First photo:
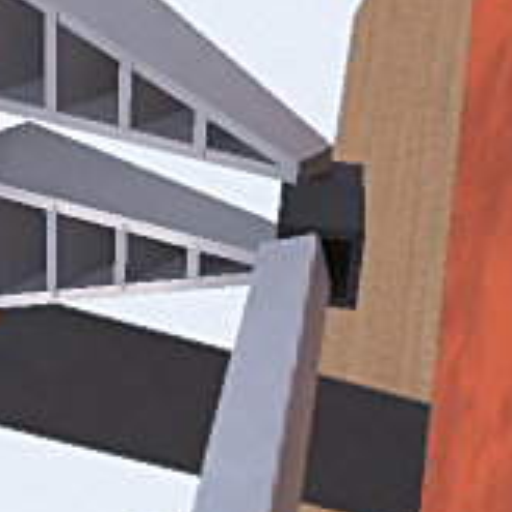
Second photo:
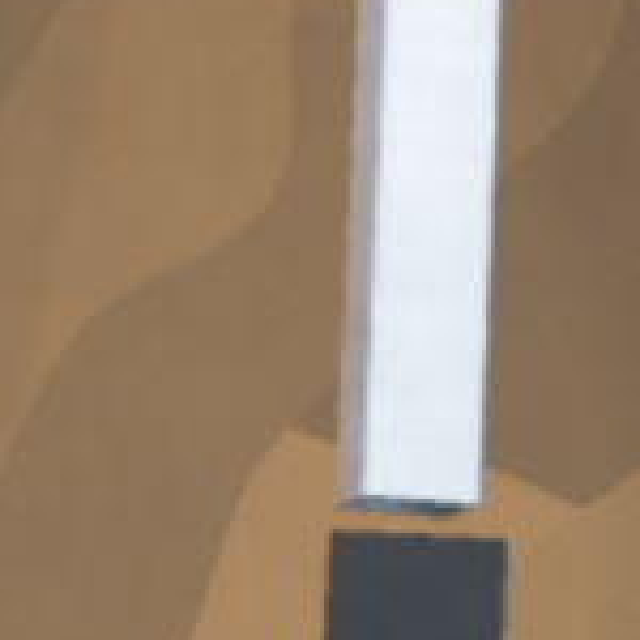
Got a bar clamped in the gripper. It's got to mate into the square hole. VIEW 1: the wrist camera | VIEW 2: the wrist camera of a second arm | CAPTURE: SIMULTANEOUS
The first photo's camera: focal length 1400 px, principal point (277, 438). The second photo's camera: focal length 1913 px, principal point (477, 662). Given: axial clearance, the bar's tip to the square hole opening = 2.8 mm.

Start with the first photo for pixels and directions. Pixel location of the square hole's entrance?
(317, 267)
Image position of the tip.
(295, 266)
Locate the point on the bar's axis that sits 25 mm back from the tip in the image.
(281, 334)
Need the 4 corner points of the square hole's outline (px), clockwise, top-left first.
(287, 234), (353, 240), (346, 299), (282, 293)
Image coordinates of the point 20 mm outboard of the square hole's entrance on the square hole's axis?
(315, 321)
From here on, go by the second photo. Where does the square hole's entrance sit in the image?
(419, 548)
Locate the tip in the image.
(406, 506)
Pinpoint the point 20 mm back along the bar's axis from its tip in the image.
(416, 270)
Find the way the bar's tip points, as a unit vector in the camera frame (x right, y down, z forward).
[-0.04, 1.00, -0.06]
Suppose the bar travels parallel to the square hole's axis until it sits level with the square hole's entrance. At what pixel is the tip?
(404, 540)
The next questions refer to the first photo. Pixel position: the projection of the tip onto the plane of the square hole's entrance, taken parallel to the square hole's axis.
(295, 259)
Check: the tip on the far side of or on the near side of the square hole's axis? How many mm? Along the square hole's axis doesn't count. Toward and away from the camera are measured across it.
Near side, 1.3 mm
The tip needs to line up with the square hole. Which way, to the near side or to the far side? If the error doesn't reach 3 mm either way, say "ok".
ok
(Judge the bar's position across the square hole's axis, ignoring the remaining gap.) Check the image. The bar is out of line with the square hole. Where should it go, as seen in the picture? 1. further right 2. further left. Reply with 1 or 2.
1
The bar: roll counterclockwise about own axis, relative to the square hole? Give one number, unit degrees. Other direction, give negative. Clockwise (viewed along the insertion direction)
18
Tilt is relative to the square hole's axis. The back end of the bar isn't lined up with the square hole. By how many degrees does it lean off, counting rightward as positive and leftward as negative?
-3°
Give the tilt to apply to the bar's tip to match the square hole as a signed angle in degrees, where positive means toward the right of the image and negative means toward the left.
-3°
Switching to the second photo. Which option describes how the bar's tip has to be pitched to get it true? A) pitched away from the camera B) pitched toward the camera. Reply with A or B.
B
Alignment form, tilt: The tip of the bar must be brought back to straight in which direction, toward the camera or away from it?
The tip must be brought back 3° toward the camera.
